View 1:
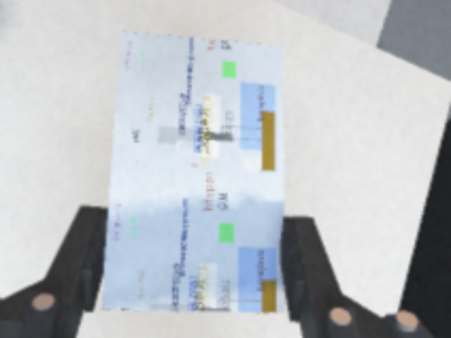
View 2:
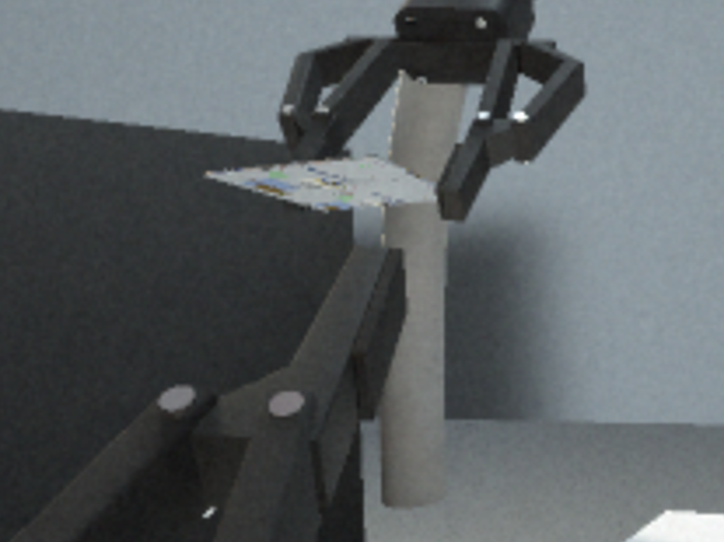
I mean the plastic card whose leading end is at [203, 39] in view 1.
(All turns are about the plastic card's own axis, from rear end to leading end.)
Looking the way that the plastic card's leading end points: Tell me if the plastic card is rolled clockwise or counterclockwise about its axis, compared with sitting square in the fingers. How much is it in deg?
Clockwise, 8 degrees
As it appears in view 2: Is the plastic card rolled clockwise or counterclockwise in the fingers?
Counterclockwise
